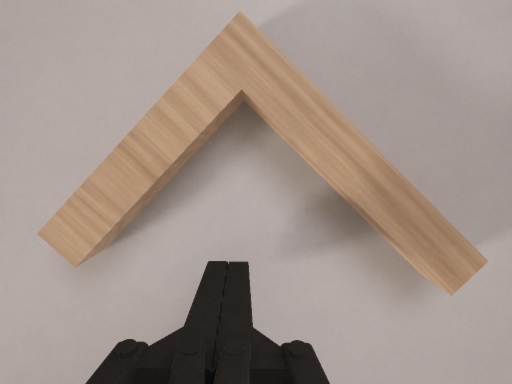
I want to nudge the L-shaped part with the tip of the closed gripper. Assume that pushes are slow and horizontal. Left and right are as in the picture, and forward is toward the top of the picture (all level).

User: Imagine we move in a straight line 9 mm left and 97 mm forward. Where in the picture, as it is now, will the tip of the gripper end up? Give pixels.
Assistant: (200, 8)

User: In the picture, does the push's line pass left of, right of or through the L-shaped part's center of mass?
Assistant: Left of it

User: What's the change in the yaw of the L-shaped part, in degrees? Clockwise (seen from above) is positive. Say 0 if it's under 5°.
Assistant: 28
